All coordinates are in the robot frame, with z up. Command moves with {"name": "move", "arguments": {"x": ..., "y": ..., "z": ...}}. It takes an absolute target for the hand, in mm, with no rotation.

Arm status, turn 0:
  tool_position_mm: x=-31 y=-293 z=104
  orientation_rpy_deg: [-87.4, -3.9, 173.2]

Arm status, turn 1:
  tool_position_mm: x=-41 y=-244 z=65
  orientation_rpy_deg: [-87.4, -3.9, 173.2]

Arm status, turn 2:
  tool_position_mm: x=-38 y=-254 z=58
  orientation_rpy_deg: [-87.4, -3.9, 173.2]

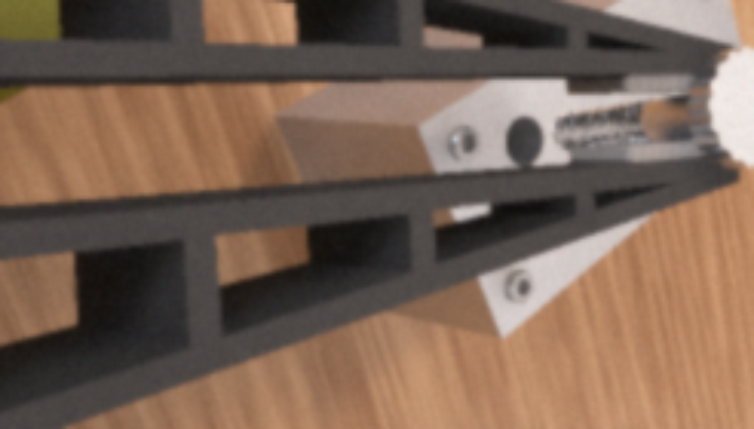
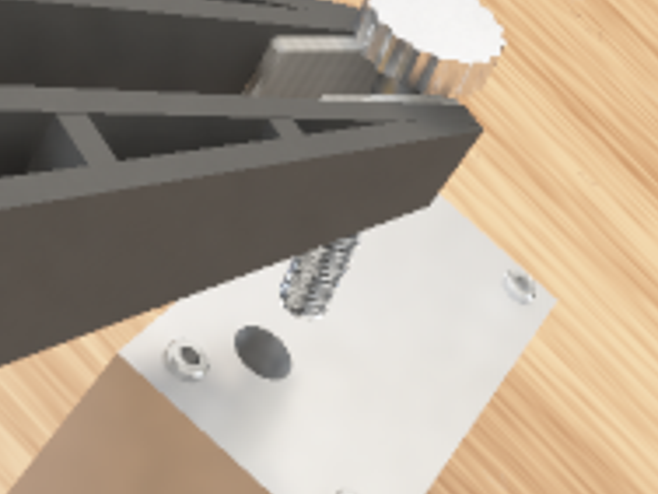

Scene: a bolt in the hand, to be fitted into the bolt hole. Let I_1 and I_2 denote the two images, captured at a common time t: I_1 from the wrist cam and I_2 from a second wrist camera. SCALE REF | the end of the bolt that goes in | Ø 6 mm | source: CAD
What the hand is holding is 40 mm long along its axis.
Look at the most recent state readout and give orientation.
[-87.4, -3.9, 173.2]
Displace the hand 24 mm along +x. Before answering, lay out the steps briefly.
Now at x=-38 y=-254 z=58
Move by x=24 y=0 z=0
x: -38 + 24 = -14
y: -254 + 0 = -254
z: 58 + 0 = 58
So: {"name": "move", "arguments": {"x": -14, "y": -254, "z": 58}}
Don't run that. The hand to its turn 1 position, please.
{"name": "move", "arguments": {"x": -41, "y": -244, "z": 65}}
